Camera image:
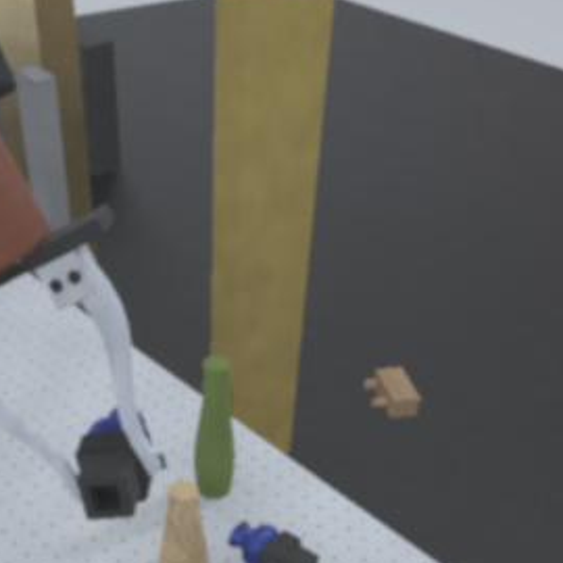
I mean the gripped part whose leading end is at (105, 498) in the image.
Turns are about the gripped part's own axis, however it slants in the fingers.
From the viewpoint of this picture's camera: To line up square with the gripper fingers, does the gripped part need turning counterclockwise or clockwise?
Counterclockwise
